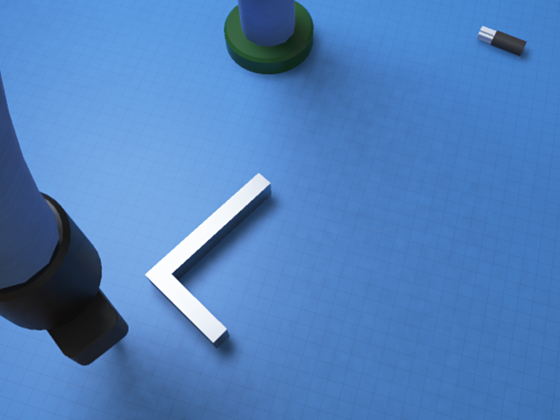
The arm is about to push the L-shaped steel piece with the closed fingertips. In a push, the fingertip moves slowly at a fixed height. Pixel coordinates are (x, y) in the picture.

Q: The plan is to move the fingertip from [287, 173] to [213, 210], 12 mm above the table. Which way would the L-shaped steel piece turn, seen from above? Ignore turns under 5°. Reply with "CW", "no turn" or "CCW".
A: CCW
